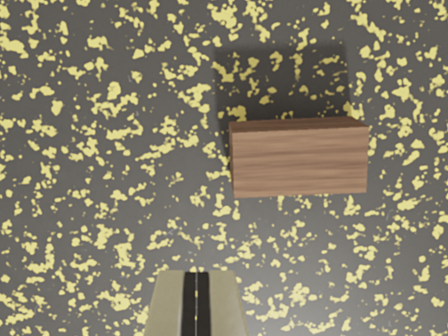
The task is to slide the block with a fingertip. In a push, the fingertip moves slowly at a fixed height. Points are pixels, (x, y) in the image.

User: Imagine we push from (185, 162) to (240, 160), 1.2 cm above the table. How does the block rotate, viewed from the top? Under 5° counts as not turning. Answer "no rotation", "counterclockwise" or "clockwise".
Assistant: no rotation
